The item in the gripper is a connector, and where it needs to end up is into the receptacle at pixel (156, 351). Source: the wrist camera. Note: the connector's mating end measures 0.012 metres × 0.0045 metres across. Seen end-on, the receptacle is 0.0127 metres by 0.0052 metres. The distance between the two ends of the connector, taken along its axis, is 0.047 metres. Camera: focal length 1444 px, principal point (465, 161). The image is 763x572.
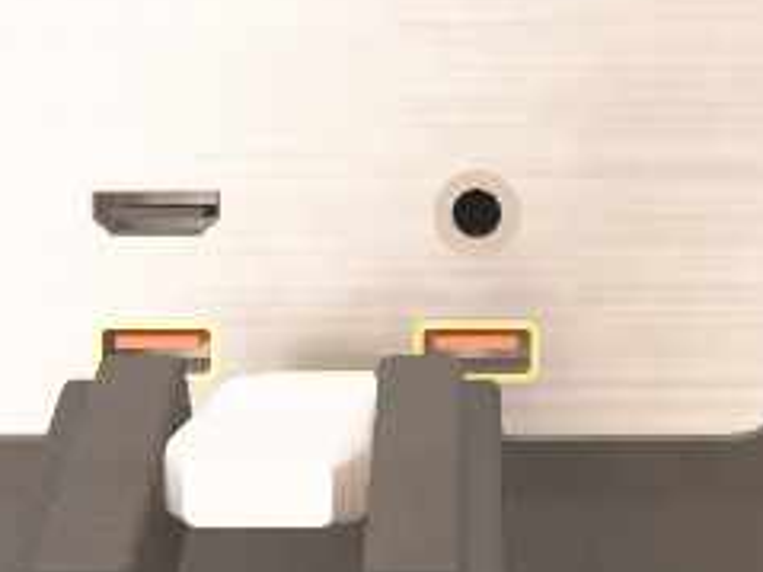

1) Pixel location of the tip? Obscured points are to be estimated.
(319, 390)
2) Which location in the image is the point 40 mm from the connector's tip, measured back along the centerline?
(270, 474)
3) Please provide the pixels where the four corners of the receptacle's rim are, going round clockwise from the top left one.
(101, 328), (210, 328), (210, 373), (101, 373)
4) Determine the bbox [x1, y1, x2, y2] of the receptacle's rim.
[101, 328, 210, 373]
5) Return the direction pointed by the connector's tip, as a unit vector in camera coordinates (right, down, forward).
[0.00, -0.01, 1.00]
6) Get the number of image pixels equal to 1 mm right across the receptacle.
8.6
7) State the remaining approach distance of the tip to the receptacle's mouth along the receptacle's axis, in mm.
Hard to tell when looking along the axis: roughly 3 to 21 mm. A side view would settle it.
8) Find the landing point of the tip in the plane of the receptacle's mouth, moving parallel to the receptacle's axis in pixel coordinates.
(327, 376)
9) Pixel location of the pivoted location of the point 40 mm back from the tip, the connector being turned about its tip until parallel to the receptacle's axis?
(269, 474)
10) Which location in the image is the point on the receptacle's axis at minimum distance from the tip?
(136, 363)
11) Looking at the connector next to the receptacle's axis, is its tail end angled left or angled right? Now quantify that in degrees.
0°
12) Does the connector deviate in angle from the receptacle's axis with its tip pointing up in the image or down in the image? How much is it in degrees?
0°
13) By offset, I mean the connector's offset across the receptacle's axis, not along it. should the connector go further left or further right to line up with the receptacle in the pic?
further left
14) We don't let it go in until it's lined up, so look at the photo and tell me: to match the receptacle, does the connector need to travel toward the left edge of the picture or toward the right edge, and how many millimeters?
Toward the left edge, 20.1 mm
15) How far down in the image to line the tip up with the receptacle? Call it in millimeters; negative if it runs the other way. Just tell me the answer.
-3.0
